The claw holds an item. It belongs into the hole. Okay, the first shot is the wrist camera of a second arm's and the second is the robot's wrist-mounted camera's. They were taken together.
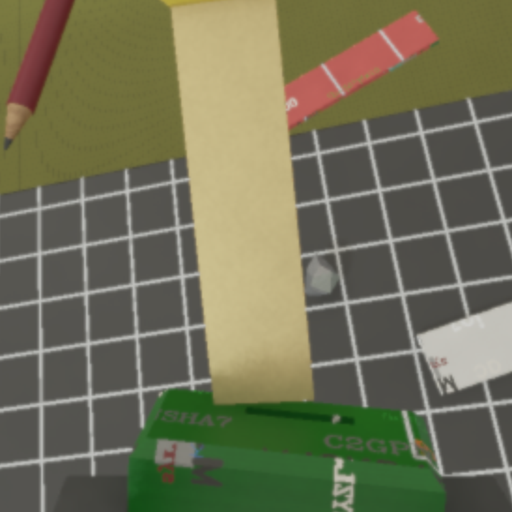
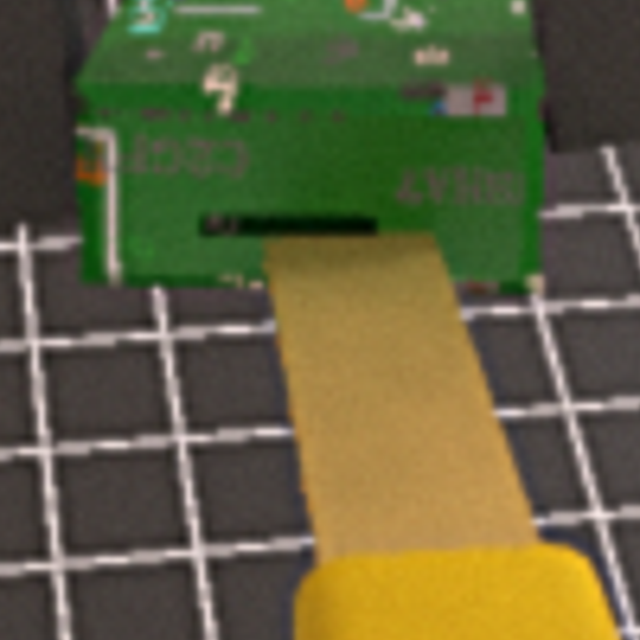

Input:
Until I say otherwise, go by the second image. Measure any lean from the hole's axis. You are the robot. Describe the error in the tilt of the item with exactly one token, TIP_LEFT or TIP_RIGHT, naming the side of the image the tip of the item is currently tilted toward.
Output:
TIP_LEFT

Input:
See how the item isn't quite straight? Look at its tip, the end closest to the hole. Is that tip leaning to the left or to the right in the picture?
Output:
Left

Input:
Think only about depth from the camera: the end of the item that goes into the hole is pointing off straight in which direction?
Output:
Toward the camera

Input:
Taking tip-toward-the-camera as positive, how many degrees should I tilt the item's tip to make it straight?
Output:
-3 degrees

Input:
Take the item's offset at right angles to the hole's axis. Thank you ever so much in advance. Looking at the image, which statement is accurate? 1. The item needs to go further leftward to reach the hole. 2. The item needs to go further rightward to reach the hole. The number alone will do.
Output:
1

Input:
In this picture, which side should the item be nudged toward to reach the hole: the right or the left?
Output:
It should be nudged toward the left.

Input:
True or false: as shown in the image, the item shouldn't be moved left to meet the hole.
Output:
False
